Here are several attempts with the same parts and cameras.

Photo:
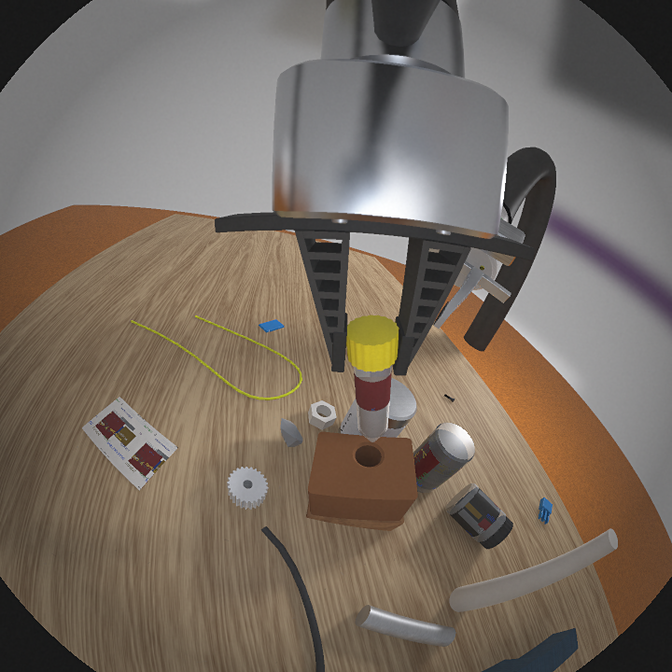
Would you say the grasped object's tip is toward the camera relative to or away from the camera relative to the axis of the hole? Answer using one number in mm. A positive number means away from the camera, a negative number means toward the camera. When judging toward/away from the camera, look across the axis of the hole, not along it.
2.1
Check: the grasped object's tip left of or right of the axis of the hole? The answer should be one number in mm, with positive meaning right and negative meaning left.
0.1
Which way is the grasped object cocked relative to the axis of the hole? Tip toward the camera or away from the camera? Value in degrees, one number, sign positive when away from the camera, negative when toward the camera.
7
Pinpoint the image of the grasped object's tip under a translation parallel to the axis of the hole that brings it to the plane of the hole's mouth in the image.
(369, 452)
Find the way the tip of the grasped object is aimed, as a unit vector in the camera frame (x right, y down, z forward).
[0.10, 0.81, 0.58]
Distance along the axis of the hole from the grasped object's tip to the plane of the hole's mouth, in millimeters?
16.8 mm

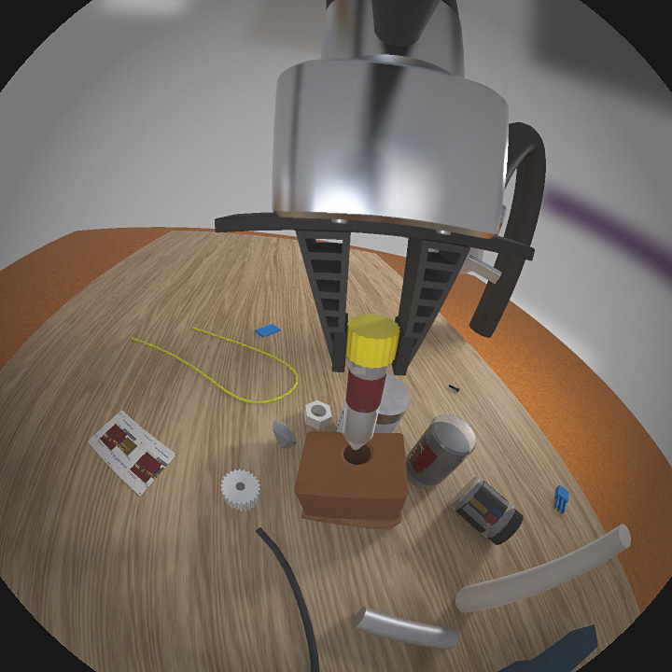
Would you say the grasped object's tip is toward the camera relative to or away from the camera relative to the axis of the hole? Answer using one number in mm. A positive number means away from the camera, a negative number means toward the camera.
-3.4
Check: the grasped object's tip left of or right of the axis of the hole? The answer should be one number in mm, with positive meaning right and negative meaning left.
-1.2
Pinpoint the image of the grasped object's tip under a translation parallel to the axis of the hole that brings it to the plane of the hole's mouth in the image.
(355, 455)
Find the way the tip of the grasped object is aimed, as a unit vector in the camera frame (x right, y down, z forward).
[-0.04, 0.86, 0.50]
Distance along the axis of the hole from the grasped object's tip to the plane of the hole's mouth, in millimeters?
11.1 mm

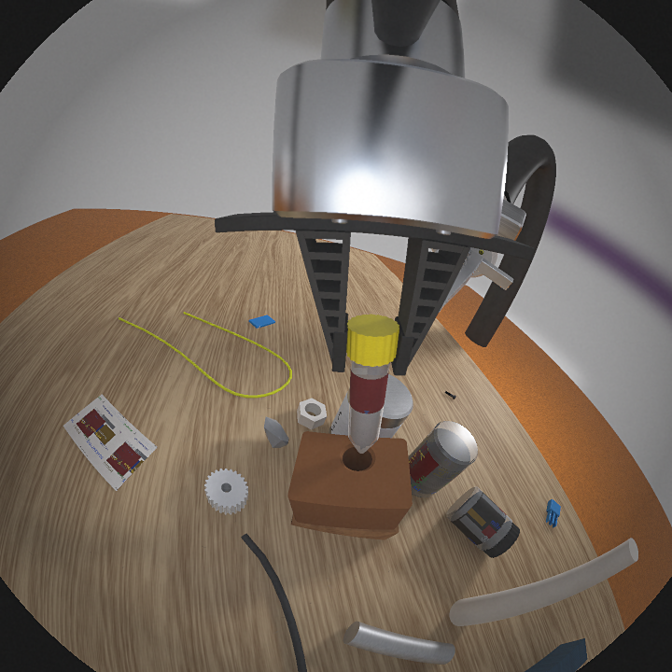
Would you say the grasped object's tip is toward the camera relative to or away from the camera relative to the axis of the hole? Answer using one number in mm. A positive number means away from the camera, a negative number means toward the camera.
5.1
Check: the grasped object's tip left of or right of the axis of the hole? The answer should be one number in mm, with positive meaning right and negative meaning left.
1.9
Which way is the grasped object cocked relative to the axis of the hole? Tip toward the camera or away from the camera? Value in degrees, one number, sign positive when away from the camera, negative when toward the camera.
-2
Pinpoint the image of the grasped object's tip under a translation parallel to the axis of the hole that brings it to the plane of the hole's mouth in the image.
(361, 451)
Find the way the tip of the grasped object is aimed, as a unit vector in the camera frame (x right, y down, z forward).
[0.00, 0.89, 0.46]
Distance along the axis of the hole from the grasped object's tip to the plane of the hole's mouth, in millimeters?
0.7 mm

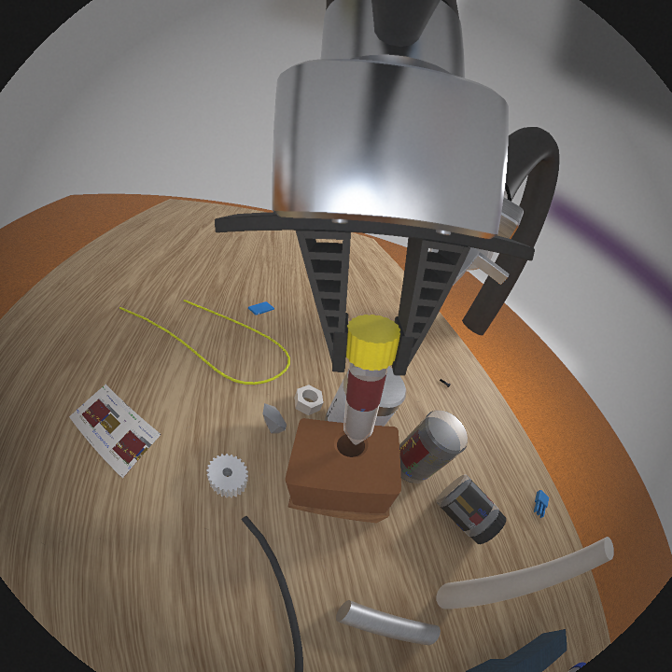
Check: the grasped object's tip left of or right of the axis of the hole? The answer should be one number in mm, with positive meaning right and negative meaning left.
2.9
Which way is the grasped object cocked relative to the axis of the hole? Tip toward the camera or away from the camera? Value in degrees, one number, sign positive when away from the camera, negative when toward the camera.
0
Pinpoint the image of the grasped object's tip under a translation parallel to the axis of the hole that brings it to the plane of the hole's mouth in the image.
(355, 443)
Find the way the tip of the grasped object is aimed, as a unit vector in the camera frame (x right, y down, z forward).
[-0.04, 0.83, 0.56]
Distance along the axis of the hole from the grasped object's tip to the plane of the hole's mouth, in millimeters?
2.9 mm
